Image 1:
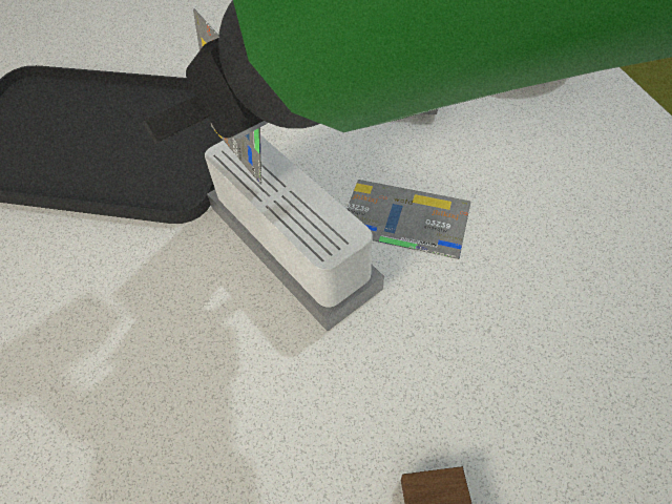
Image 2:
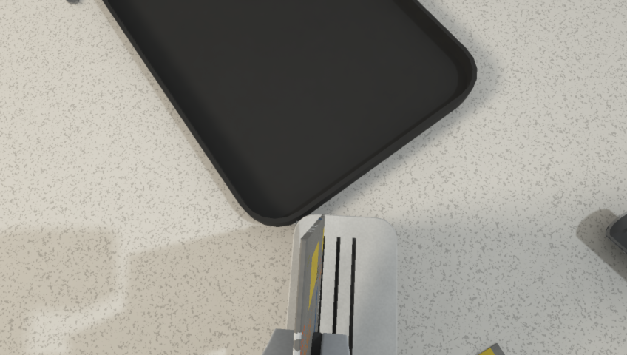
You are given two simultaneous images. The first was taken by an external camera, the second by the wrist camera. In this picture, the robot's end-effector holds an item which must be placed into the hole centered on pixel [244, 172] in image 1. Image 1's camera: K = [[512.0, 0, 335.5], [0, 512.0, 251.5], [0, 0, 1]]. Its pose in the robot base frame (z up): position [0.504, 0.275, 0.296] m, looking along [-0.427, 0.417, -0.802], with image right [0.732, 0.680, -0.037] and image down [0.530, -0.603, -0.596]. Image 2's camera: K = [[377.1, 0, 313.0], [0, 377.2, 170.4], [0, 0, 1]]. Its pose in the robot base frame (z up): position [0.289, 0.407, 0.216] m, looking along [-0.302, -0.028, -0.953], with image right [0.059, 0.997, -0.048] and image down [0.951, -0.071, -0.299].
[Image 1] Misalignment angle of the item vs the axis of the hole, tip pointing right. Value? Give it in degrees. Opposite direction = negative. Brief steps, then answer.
Tip at [235, 154]
10 mm back along its center line: [234, 144]
If it were straight, that would be at [232, 142]
The difference has a component of 1.6 px right
At about 1.67 px/mm, that's 1.6 / 1.67 = 1.0 mm
Its tail end leans asin(1.0 / 10) = 6° that way, so its tip points left
=> -6

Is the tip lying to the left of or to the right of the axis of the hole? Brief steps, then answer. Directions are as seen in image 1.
Tip at [235, 154], hole at [244, 172]
Gap along the axis ≈ 11.0 mm
Pushed straight in, it lands at [239, 167]
Its miss has a component of 4.1 px left
Scale that way ≈ 1.59 px/mm
Offset = 4.1 / 1.59 = 2.6 mm
=> left

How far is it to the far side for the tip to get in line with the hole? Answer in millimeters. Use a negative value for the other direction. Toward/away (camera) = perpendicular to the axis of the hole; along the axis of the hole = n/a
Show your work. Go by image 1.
Tip at [235, 154], hole at [244, 172]
Gap along the axis ≈ 11.0 mm
Pushed straight in, it lands at [239, 167]
Its miss has a component of 6.3 px to the far side
Scale that way ≈ 1.09 px/mm
Offset = 6.3 / 1.09 = 5.8 mm
=> -5.8

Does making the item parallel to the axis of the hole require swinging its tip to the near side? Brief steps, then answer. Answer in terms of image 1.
If it were straight, the item would be seen about 49° from end-on
It's seen about 37° from end-on
Its tail end leans 49 - 37 = 12° to the near side, so its tip points to the far side
=> yes

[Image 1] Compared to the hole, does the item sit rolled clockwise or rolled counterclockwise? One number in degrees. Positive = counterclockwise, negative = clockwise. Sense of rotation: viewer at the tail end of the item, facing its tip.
-1

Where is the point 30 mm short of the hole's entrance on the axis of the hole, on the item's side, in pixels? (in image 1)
[235, 135]

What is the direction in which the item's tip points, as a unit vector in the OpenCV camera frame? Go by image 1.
[-0.11, 0.45, 0.89]

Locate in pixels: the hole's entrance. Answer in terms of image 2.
[318, 310]

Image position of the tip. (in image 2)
[318, 292]

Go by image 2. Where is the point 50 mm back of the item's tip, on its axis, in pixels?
[309, 350]

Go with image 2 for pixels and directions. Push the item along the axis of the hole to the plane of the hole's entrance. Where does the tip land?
[319, 292]
